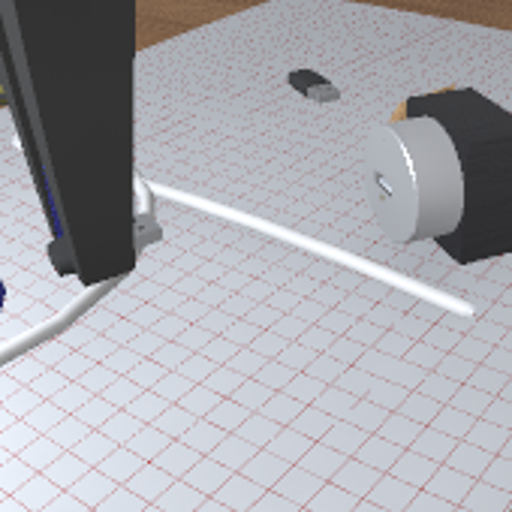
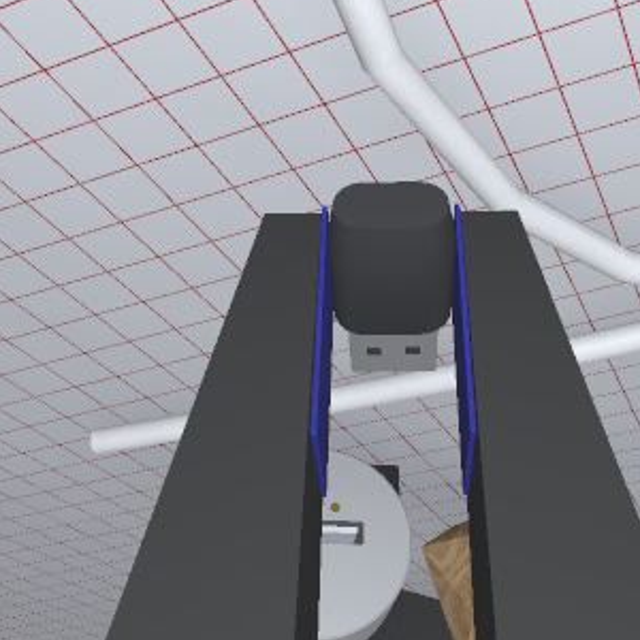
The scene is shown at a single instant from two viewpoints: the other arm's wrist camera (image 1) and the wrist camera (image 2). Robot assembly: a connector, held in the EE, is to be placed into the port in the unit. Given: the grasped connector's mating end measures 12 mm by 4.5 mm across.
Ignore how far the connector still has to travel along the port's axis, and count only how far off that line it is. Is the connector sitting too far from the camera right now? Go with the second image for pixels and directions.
No
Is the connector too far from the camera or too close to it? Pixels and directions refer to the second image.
Too close to the camera, by 2.5 mm.
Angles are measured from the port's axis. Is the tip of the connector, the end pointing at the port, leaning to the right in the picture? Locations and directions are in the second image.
Yes
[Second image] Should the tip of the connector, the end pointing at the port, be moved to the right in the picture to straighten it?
No
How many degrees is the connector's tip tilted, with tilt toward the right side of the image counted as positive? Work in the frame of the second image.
10°
